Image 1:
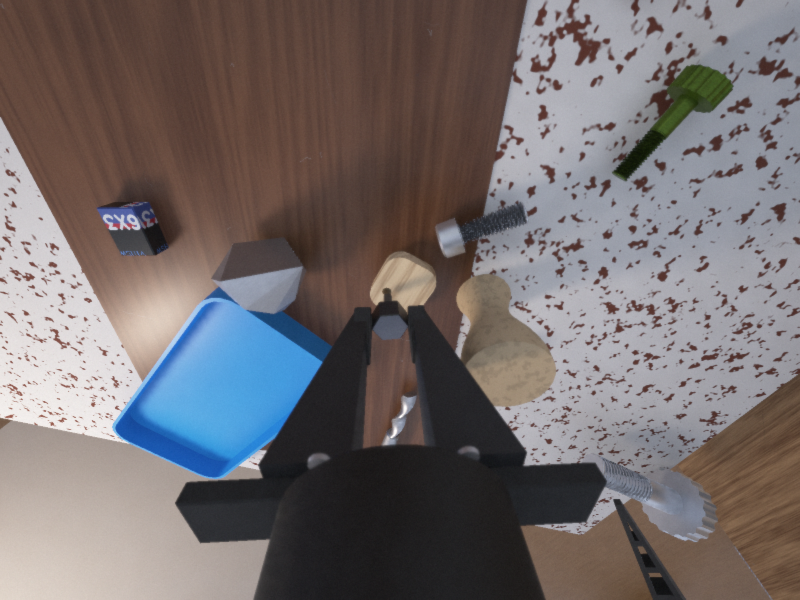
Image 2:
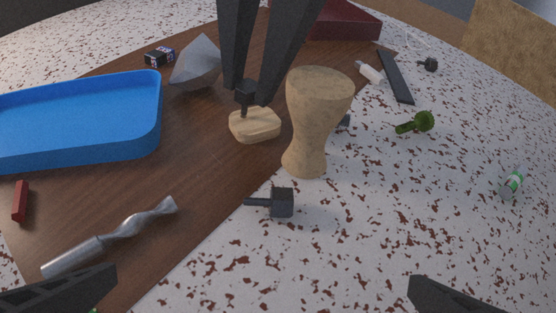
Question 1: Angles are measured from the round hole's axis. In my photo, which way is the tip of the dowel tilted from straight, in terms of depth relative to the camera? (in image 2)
Away from the camera
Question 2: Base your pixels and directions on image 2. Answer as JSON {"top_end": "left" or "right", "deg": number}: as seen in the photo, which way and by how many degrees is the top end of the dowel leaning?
{"top_end": "right", "deg": 4}
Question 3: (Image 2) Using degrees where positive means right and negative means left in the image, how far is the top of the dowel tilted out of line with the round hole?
4°
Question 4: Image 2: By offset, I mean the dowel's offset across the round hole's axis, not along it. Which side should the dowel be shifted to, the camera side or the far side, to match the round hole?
The far side, 1.3 mm.
